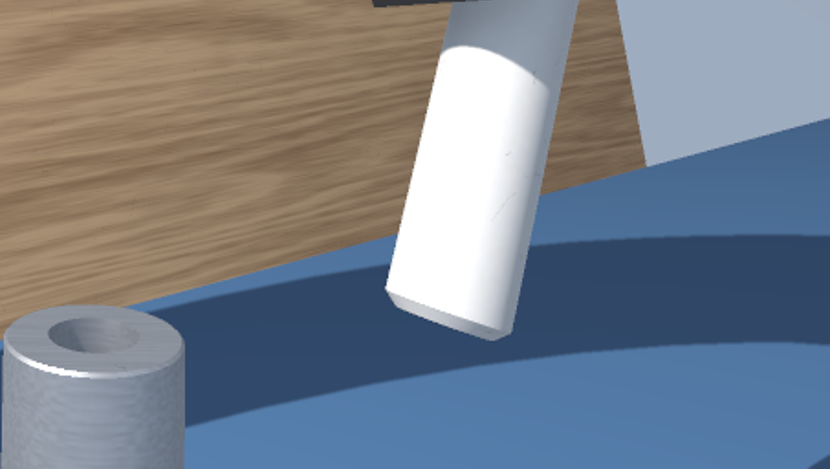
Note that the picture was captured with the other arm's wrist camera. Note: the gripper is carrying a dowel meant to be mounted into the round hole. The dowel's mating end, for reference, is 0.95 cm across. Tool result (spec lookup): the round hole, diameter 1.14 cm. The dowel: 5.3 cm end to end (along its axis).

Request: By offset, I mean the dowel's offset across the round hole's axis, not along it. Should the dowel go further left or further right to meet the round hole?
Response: left

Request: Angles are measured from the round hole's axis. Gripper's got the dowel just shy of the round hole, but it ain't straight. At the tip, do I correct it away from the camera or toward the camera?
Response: Away

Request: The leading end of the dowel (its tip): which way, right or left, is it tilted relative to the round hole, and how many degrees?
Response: Left, 15°

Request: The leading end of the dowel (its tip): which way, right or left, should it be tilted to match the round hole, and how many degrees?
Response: Right, 15°

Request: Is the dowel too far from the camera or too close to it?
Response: Too close to the camera, by 20.8 mm.
